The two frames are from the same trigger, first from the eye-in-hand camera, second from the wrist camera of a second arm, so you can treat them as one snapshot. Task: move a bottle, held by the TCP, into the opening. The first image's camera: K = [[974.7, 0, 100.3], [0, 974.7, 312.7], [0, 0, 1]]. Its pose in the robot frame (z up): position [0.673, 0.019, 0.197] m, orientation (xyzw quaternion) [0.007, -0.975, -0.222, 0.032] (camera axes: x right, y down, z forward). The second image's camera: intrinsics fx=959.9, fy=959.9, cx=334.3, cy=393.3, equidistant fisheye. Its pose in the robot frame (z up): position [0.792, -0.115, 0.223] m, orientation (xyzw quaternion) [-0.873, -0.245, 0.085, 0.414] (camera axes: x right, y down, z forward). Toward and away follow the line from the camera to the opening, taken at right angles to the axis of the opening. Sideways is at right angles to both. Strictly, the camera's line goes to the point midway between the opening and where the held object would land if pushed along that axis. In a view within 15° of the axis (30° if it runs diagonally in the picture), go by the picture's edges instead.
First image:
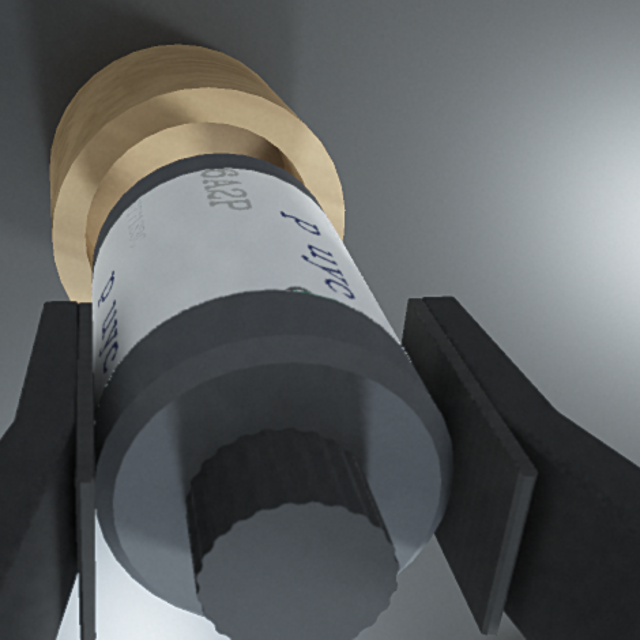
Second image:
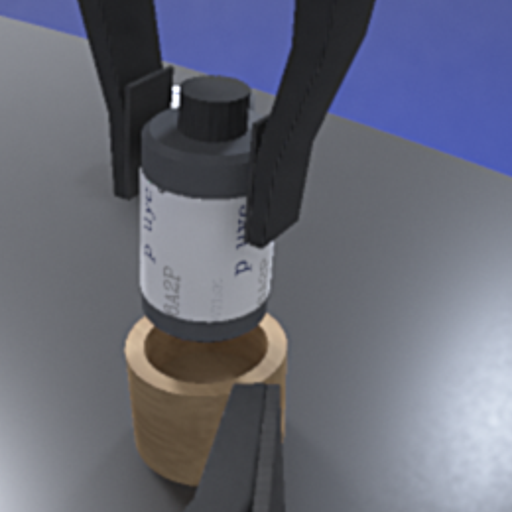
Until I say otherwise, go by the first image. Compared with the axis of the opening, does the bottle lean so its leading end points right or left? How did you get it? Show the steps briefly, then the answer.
Leading end at (212, 264)
50 mm back along its center line: (260, 443)
If it were straight, that would be at (281, 431)
The difference has a component of 24.3 px left
At about 8.63 px/mm, that's 24.3 / 8.63 = 2.8 mm
Its back end leans asin(2.8 / 50) = 3° that way, so its leading end points right
Answer: right

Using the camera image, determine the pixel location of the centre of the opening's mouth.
(199, 234)

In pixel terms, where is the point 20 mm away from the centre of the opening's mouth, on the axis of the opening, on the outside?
(218, 280)

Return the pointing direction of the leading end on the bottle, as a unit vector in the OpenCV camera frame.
[-0.01, -0.46, 0.89]

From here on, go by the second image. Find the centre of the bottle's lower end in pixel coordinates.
(204, 308)

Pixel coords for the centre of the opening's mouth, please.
(205, 343)

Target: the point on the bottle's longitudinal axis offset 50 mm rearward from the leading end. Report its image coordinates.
(210, 163)

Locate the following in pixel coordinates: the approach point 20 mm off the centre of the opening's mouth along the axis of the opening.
(204, 291)

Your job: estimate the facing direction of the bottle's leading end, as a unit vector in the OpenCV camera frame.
[-0.11, 0.76, 0.64]

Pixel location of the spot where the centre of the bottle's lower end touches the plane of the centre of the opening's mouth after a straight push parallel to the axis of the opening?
(205, 344)

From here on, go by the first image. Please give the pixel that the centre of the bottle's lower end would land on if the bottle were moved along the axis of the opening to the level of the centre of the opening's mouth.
(199, 233)

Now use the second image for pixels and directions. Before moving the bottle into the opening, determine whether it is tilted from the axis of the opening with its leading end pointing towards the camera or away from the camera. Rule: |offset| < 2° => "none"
none
